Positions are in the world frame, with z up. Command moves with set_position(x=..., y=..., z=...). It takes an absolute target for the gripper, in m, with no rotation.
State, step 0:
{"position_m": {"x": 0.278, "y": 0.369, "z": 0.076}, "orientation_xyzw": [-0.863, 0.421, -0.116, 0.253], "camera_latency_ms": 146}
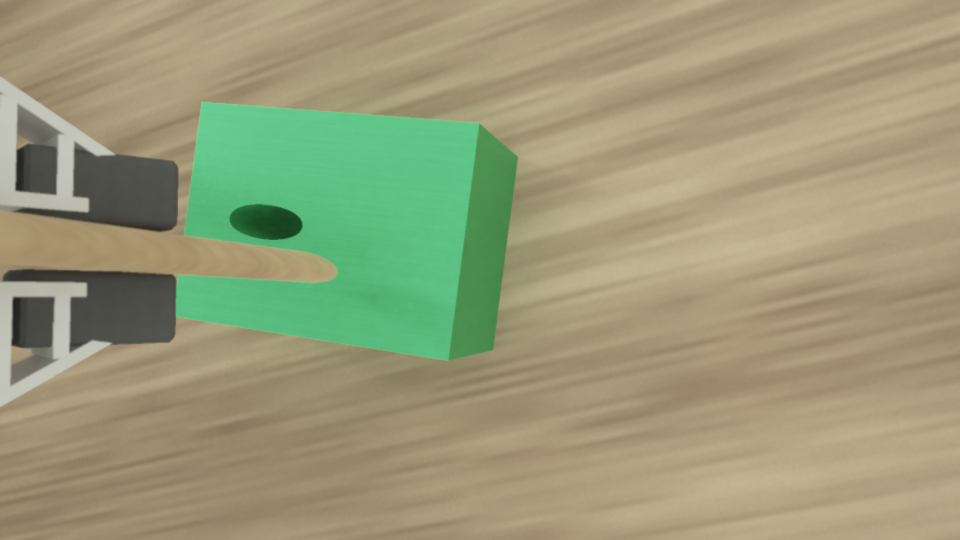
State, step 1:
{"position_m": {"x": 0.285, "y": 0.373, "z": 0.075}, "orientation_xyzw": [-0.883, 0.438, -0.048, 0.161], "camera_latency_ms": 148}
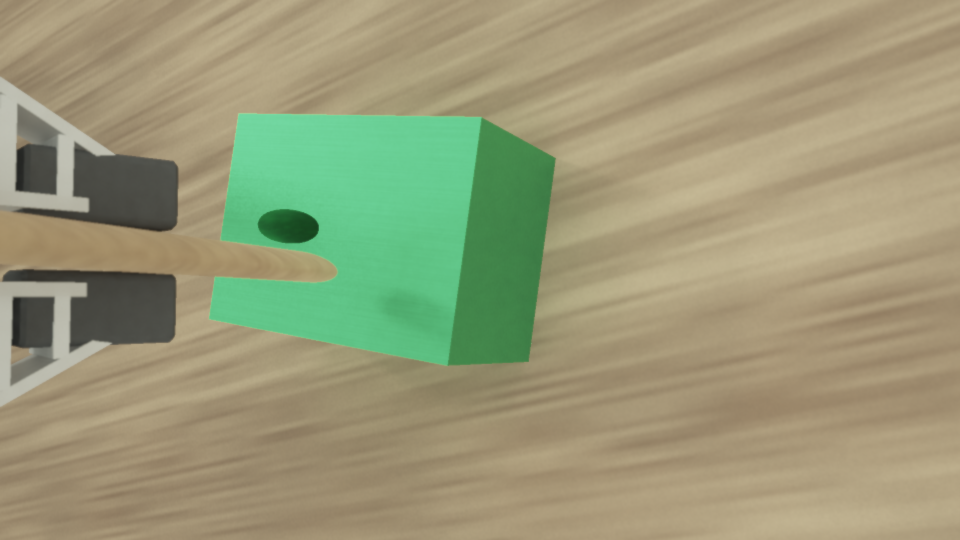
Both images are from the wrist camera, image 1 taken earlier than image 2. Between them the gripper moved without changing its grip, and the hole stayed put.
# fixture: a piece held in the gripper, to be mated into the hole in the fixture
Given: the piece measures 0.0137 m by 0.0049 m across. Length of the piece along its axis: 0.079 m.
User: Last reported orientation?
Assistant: [-0.883, 0.438, -0.048, 0.161]

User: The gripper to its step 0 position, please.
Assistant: set_position(x=0.278, y=0.369, z=0.076)
